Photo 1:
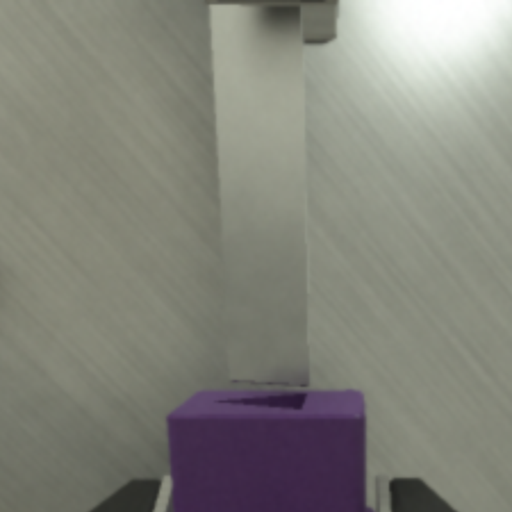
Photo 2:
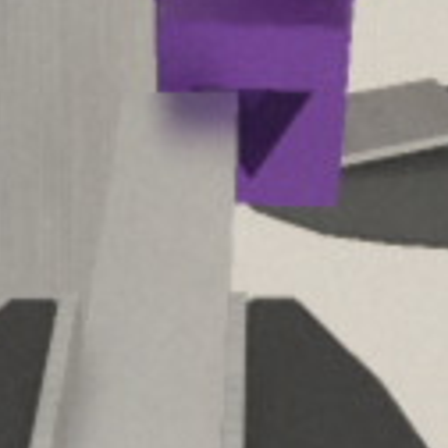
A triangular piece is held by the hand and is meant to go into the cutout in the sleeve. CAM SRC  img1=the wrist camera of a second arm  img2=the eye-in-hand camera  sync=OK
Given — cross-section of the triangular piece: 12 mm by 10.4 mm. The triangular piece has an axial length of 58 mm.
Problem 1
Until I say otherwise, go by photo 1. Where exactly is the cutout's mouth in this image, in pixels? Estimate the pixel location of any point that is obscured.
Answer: (273, 401)

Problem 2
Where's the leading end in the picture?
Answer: (283, 381)

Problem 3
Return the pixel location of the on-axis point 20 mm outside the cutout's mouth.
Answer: (266, 224)

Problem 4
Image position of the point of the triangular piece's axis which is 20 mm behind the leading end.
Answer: (278, 214)

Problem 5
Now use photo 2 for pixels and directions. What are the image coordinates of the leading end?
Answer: (183, 119)

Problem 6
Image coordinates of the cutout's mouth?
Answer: (251, 120)

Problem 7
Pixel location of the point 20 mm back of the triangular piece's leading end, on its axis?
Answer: (173, 225)

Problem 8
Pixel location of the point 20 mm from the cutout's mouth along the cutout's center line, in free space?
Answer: (249, 224)

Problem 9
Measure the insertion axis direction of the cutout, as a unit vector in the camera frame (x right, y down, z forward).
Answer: [-0.02, -0.67, 0.74]

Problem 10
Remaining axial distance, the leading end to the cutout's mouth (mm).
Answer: 1.4 mm

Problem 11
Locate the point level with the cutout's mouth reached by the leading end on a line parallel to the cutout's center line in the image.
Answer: (184, 112)

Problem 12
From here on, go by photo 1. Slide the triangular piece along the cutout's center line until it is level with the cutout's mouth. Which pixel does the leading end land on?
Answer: (283, 392)

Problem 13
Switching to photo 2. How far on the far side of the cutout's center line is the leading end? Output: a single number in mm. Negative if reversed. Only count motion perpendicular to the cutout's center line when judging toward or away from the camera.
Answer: -0.4

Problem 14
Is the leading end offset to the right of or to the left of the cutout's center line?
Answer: left

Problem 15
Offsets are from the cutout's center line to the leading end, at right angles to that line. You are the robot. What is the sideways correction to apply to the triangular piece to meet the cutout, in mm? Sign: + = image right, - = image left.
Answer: +7.4 mm

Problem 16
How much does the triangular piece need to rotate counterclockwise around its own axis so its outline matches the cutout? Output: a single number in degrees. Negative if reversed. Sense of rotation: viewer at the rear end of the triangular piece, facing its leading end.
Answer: -2
